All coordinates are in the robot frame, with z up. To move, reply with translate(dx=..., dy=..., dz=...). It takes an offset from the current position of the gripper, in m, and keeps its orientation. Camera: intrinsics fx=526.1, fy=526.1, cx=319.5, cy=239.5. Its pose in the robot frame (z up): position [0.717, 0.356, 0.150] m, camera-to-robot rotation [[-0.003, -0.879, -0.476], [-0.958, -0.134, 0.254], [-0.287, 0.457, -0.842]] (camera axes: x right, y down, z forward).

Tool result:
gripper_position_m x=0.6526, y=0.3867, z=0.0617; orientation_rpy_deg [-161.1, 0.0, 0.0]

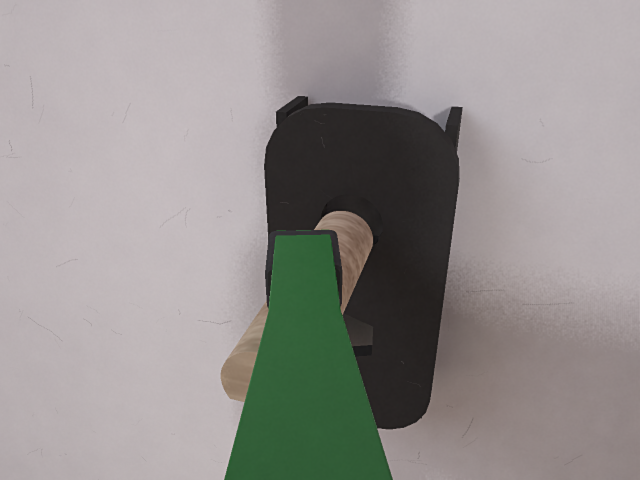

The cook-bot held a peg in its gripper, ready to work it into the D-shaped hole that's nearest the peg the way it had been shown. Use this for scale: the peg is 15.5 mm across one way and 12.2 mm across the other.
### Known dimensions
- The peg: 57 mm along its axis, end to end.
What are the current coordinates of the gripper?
x=0.6526, y=0.3867, z=0.0617
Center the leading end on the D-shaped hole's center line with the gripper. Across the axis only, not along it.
translate(dx=0.0008, dy=-0.0003, dz=0.0000)
